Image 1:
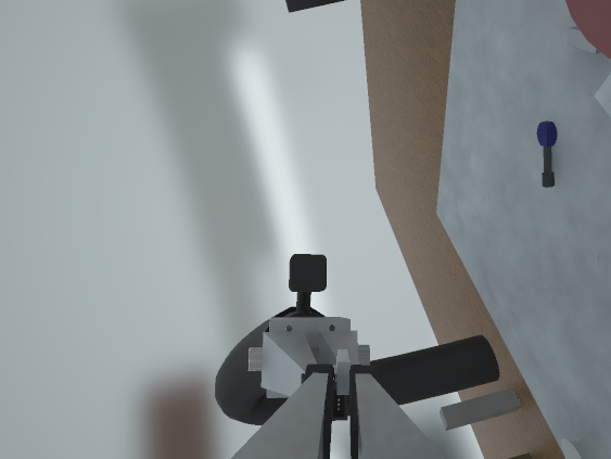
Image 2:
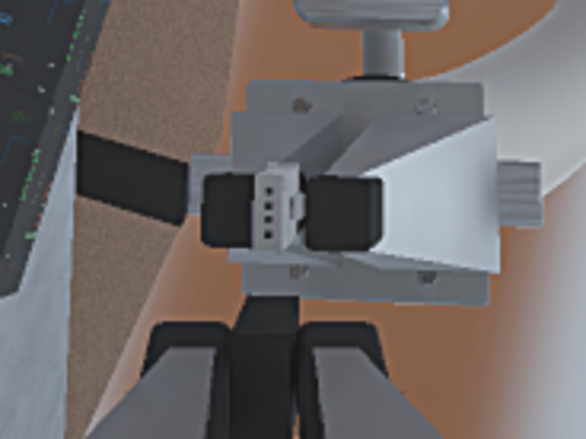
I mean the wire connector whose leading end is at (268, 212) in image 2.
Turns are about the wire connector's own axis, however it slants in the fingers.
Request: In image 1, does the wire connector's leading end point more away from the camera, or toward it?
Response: away
